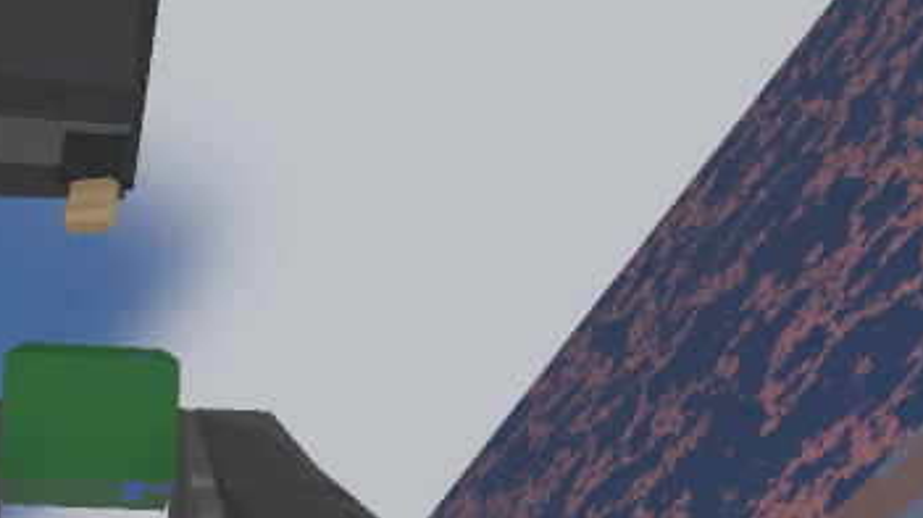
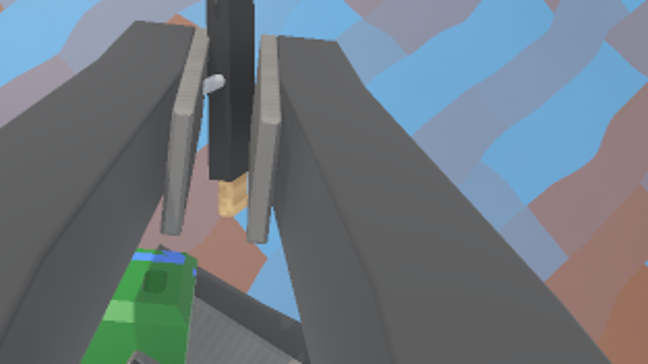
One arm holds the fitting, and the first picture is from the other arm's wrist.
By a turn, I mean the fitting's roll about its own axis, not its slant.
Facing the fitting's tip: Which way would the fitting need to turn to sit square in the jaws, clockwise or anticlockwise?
Clockwise
